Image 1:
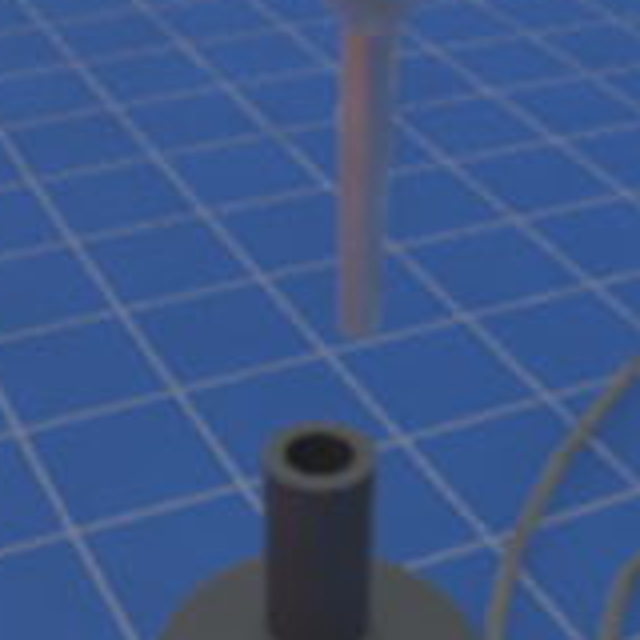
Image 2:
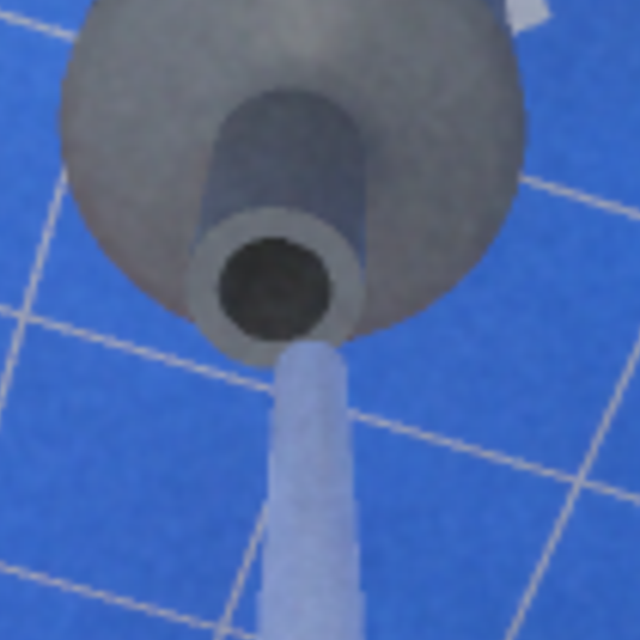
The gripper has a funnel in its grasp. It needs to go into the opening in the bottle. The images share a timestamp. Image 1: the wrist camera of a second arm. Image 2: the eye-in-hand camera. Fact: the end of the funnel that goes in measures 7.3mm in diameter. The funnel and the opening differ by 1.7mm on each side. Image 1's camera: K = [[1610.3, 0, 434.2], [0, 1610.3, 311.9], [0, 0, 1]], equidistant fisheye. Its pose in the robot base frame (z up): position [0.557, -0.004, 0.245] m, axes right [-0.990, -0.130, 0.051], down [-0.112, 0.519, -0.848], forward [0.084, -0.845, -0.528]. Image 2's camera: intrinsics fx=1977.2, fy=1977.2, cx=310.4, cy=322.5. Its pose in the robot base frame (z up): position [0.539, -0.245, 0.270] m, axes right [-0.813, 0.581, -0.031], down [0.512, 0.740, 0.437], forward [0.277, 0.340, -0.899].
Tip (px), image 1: [358, 327]
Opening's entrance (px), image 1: [319, 454]
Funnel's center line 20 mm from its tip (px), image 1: [362, 201]
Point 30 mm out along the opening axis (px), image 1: [322, 276]
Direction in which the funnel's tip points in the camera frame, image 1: [-0.05, 0.82, 0.56]
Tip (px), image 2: [310, 371]
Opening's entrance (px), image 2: [274, 290]
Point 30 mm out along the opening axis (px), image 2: [256, 450]
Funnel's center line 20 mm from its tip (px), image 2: [310, 504]
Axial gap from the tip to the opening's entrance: 22.3 mm
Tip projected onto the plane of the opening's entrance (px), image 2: [318, 259]
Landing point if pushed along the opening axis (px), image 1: [354, 457]

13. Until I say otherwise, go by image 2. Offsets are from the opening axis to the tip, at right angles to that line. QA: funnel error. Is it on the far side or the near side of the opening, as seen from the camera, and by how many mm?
Near side, 3.5 mm

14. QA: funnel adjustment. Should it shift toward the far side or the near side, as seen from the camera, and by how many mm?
Far side, 3.5 mm

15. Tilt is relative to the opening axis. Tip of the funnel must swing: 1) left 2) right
2

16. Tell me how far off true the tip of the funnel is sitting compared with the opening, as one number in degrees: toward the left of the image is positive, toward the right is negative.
1.9°

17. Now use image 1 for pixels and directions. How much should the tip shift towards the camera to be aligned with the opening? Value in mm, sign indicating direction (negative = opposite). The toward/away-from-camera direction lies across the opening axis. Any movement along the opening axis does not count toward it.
-0.6

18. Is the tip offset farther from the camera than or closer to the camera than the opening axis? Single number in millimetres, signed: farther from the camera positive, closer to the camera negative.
-0.6
